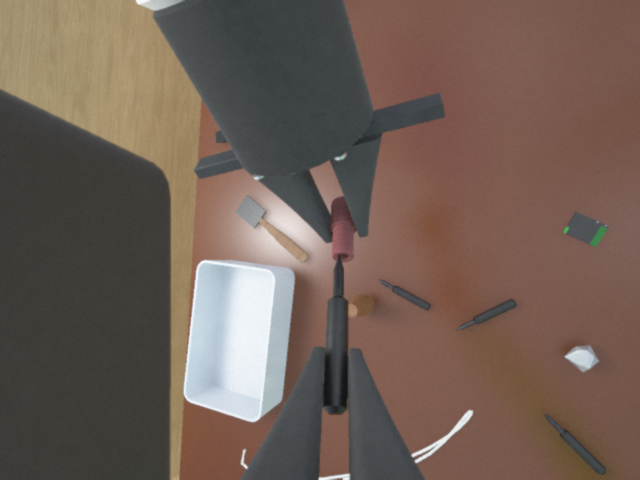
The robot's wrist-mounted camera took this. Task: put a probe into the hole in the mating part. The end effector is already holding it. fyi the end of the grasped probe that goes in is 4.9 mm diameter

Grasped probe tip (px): (339, 255)
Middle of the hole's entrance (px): (342, 257)
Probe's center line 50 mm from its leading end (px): (336, 362)
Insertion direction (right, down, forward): [0.04, -0.82, 0.56]
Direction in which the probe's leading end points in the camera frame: [0.04, -0.82, 0.56]
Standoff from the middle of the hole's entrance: 1.0 mm
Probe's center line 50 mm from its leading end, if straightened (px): (336, 362)
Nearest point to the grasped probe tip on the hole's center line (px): (342, 259)
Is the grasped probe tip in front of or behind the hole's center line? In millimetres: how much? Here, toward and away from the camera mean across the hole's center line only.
In front, 2.9 mm
